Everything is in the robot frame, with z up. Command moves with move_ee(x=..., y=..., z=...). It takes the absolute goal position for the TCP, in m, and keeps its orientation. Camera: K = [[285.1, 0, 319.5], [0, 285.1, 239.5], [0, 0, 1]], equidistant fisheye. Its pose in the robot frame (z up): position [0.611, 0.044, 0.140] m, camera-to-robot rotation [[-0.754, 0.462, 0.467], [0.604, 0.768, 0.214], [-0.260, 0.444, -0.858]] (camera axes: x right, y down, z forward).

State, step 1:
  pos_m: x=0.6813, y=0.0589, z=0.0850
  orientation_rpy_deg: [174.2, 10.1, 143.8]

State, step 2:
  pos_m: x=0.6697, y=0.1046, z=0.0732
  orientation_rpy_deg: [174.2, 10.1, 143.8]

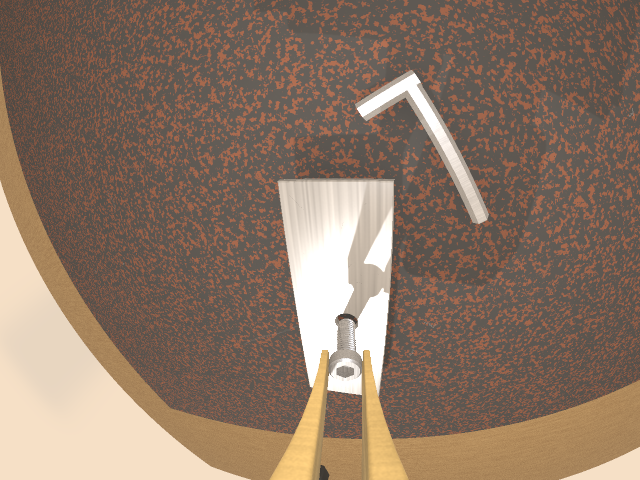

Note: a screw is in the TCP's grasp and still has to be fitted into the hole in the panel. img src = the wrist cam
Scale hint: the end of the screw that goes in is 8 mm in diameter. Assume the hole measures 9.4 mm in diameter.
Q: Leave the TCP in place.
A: move_ee(x=0.6697, y=0.1046, z=0.0732)

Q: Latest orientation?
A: [174.2, 10.1, 143.8]

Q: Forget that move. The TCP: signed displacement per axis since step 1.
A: x=-0.0116, y=0.0457, z=-0.0118

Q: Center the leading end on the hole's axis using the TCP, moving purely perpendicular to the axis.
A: move_ee(x=0.6693, y=0.1039, z=0.0732)
